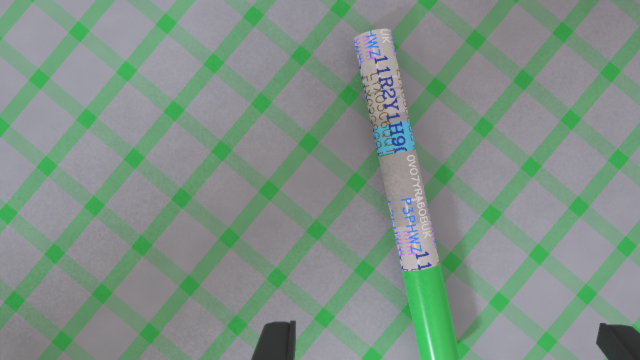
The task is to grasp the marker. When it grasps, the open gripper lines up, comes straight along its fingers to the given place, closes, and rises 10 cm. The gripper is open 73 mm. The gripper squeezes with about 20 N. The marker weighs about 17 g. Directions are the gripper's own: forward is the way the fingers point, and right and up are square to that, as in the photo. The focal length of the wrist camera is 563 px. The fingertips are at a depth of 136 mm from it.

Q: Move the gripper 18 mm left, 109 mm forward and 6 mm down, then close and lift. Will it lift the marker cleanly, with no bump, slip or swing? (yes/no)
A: yes
